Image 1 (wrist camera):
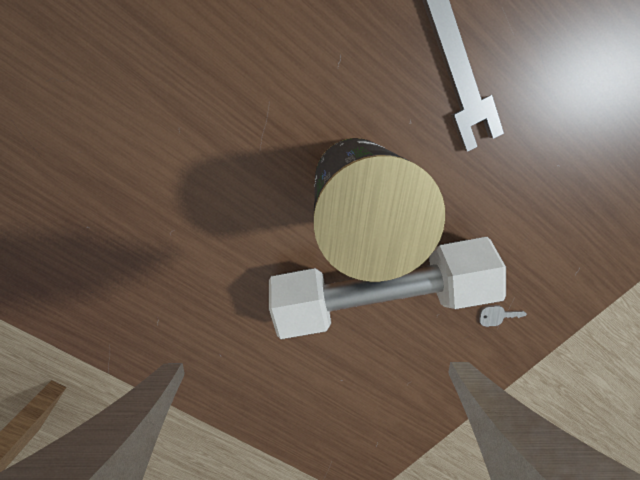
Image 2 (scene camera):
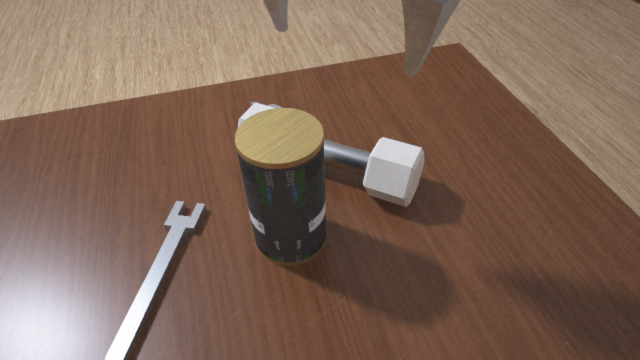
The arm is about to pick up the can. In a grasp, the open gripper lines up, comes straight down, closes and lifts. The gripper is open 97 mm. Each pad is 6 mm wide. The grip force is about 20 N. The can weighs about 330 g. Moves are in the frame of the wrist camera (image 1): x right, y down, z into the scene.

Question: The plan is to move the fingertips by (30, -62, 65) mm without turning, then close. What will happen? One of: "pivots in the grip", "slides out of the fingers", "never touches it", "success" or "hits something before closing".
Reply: success

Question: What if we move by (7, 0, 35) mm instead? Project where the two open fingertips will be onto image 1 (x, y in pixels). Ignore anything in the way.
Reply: (229, 339) and (435, 338)

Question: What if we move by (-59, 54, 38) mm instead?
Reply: (93, 449) and (296, 448)

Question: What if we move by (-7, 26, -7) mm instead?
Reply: (154, 452) and (437, 450)

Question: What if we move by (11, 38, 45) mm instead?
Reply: (241, 407) and (434, 406)

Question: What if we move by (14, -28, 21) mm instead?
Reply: (236, 283) and (463, 283)

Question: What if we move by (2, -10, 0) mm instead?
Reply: (188, 339) and (454, 338)

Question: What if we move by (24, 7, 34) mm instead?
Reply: (265, 354) and (472, 353)
